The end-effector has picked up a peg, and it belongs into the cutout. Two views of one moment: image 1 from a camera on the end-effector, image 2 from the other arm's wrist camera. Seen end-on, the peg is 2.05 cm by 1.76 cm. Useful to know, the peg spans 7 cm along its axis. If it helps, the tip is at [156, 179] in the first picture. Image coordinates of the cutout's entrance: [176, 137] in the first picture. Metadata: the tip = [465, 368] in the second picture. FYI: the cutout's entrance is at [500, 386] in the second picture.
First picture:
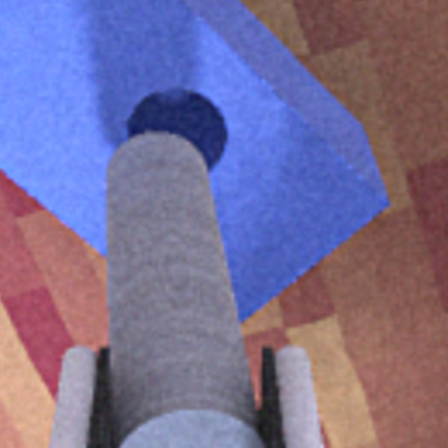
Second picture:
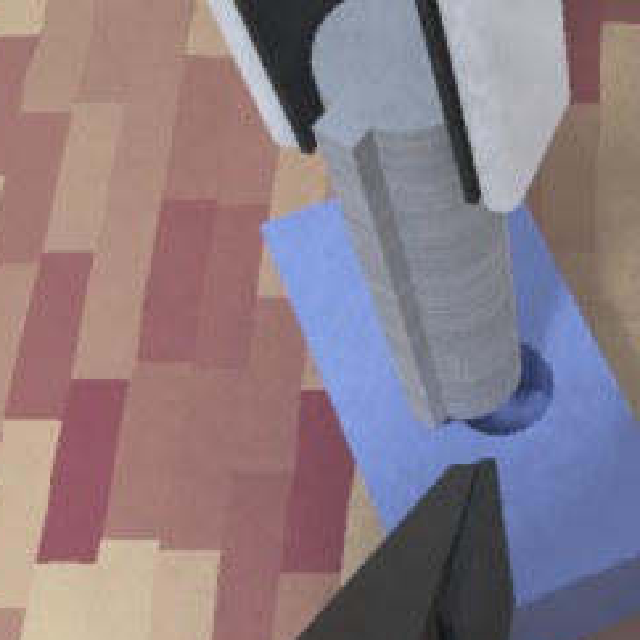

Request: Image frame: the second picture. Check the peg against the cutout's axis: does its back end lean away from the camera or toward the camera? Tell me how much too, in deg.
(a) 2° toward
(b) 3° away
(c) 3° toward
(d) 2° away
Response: c
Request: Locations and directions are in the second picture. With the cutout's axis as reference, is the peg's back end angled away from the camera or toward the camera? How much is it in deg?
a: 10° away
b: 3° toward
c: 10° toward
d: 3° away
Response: b
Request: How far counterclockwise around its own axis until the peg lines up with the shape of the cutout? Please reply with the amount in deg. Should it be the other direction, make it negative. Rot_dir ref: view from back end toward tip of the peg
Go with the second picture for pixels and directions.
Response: -34
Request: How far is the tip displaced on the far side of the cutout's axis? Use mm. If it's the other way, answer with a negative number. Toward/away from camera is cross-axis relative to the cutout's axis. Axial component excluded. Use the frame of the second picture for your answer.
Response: -1
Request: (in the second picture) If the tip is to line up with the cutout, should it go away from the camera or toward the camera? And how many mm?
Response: away, 1 mm
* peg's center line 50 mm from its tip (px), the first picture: [177, 359]
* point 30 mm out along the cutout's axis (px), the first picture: [174, 219]
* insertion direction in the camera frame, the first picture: [0.00, -0.48, 0.88]
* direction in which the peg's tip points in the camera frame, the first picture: [-0.08, -0.49, 0.87]
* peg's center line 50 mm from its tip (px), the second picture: [427, 181]
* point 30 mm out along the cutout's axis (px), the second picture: [474, 290]
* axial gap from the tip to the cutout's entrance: 10 mm
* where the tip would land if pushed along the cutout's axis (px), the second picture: [475, 396]
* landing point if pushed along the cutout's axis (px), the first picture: [157, 153]
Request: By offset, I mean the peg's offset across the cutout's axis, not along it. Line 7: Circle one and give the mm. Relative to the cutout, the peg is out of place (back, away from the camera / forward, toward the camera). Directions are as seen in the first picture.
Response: Back, away from the camera, 3 mm
